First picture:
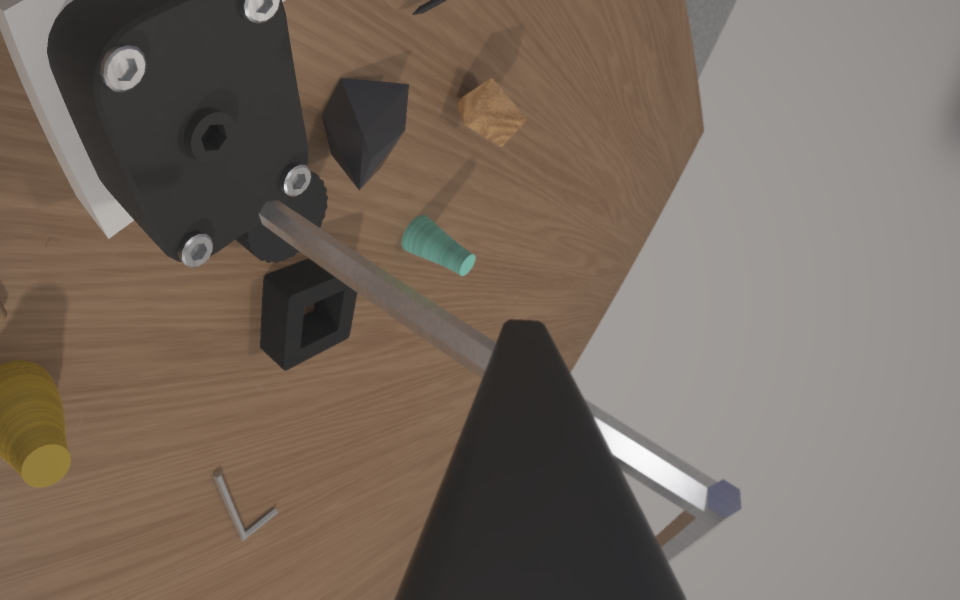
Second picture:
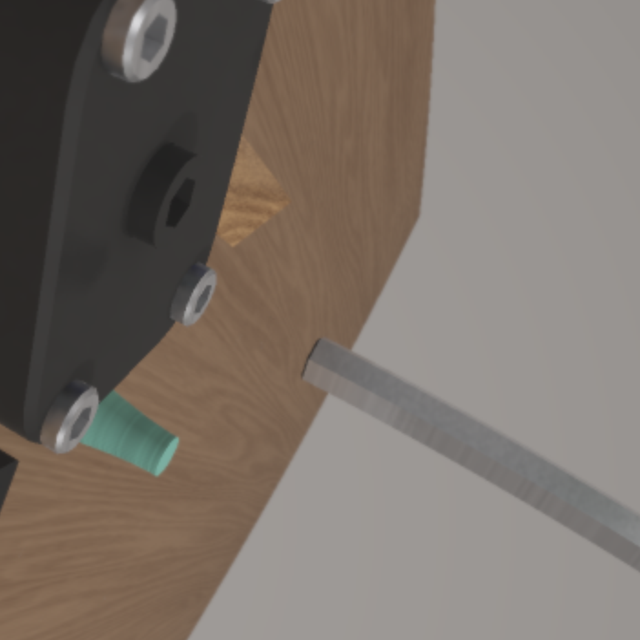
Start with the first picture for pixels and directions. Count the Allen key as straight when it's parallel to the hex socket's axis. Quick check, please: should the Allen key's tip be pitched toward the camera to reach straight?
Yes
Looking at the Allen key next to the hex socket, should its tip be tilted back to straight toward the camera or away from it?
Its tip should be tilted back toward the camera.
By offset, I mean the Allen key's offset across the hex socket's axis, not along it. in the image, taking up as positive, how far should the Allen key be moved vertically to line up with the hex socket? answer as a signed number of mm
+4 mm
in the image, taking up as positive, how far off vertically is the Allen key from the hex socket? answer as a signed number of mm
-4 mm
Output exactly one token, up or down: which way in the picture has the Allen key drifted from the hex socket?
down
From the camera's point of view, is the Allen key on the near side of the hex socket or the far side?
The far side.
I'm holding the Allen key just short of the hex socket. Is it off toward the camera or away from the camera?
It's off away from the camera.
